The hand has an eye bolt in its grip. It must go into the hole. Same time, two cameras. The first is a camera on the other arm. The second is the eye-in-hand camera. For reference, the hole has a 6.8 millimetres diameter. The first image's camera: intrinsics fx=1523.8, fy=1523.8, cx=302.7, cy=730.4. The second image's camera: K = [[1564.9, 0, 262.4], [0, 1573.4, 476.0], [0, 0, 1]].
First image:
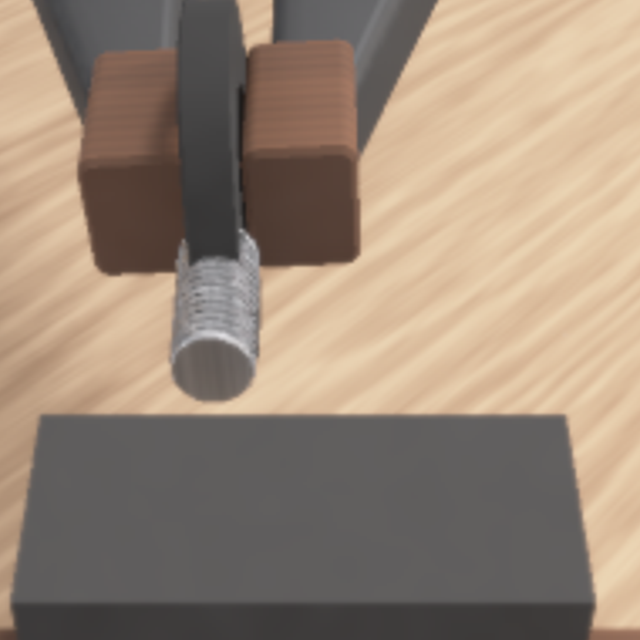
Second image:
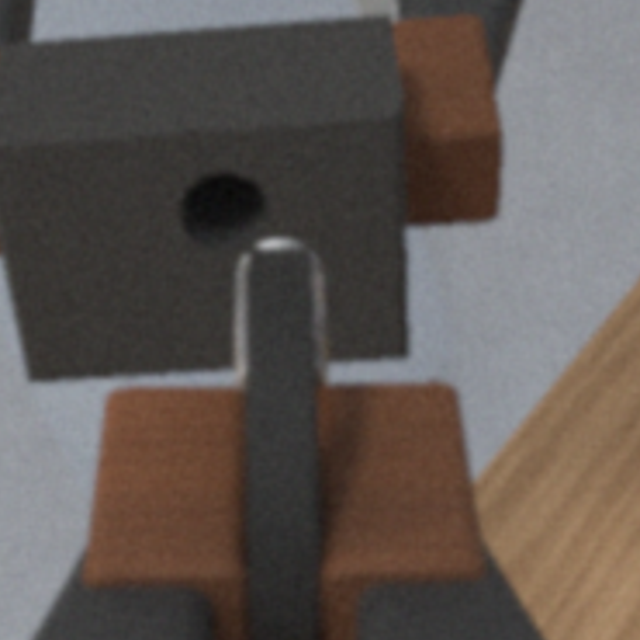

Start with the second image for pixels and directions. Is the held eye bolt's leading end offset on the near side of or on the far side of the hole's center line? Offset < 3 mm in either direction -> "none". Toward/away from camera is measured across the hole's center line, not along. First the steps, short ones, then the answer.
The second image: tip at (279, 274), hole at (224, 212)
The first image: tip at (212, 371), hole at (271, 498)
Let g be the gap along the axis, d the offset away from the second image's camera, and s the offset to the right in the second image
s ≈ 4.0 mm
In the second image it looks 4.0 mm out along the axis: 0.51 g + 0.86 d - 0.03 s = 4.0
In the first image it looks 8.4 mm out along the axis: 0.69 g - 0.72 d - 0.09 s = 8.4
Solving: g = 10.9 mm, d = -1.7 mm
Answer: none
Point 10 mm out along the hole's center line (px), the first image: (273, 396)
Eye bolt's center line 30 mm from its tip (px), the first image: (226, 128)
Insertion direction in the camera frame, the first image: [0.00, 0.79, -0.62]
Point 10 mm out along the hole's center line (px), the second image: (222, 286)
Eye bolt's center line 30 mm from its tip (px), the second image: (284, 575)
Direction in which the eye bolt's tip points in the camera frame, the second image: [0.00, -0.64, 0.77]
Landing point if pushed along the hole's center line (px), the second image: (278, 194)
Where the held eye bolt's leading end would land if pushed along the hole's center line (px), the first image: (205, 483)
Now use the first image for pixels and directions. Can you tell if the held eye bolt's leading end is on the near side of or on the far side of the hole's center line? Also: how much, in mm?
Near side, 1.0 mm
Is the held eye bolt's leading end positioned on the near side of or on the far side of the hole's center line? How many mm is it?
Near side, 1.0 mm
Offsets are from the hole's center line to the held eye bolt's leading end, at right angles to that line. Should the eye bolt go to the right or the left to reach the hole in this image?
The right
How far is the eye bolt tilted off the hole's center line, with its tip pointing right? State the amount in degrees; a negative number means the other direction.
0
